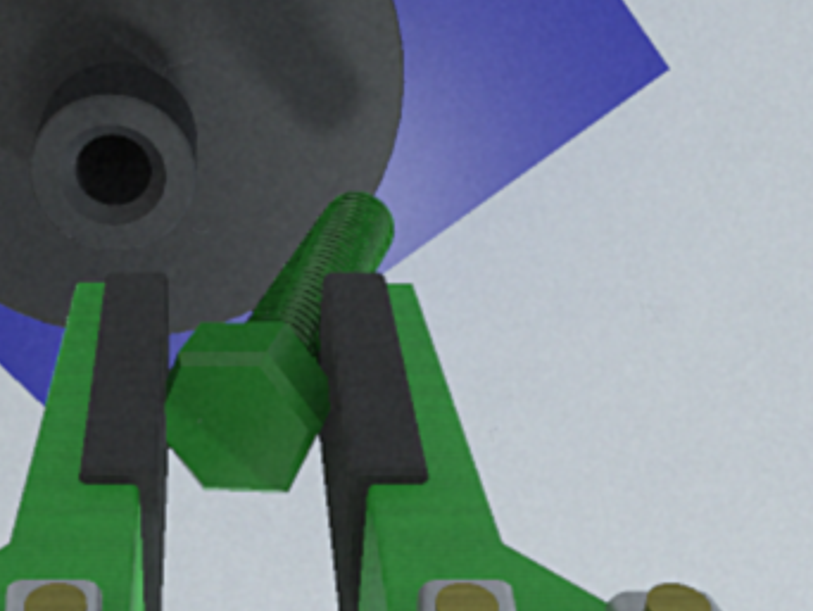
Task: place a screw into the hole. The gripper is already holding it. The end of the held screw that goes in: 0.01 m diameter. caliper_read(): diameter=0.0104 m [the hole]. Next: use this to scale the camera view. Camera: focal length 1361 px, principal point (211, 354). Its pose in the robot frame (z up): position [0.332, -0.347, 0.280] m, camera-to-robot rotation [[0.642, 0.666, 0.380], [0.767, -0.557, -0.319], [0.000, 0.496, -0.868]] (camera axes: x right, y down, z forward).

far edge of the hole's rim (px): (115, 211)
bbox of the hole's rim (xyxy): [73, 139, 151, 211]

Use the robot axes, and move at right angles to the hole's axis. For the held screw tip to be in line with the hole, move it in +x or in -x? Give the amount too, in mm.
24.3 mm -x
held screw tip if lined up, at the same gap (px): (109, 193)

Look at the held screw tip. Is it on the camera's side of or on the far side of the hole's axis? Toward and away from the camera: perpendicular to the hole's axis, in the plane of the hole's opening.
far side

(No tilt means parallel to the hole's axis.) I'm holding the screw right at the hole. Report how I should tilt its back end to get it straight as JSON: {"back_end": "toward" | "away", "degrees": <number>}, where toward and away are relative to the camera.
{"back_end": "away", "degrees": 3}

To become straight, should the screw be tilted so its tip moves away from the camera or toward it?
It should be tilted so its tip moves toward the camera.

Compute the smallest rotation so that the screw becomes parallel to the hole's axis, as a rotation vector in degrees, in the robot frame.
[-13, 14, 0]
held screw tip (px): (359, 225)
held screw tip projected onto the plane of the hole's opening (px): (355, 207)

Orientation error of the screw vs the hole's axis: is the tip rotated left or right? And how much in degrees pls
18° right
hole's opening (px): (112, 175)

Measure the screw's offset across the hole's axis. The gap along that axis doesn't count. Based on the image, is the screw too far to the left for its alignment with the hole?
No

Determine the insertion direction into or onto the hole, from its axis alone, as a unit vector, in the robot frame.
[0.00, 0.00, -1.00]

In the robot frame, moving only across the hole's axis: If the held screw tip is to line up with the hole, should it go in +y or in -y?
-y
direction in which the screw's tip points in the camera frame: [0.32, -0.44, 0.84]

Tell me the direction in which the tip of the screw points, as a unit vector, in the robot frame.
[0.23, 0.22, -0.95]
